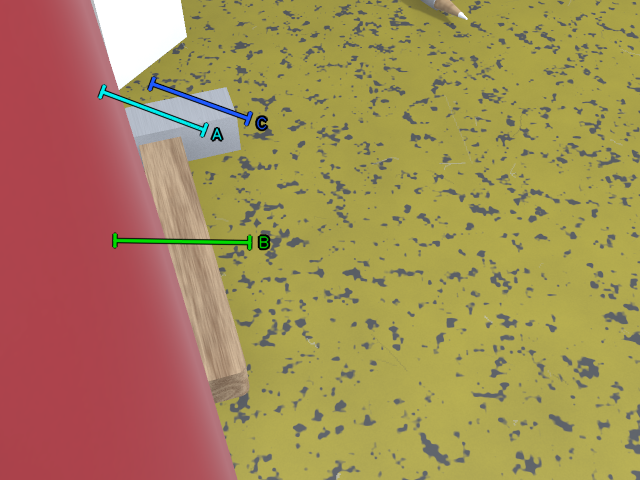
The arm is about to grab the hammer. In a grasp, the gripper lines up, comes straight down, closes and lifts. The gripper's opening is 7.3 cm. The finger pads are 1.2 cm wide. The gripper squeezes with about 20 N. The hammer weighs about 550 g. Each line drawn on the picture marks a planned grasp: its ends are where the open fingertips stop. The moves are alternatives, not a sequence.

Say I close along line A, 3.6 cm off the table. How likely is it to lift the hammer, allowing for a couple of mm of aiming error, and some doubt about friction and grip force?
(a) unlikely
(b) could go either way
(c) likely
a

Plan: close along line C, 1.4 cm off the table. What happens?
It slips out as the fingers close.
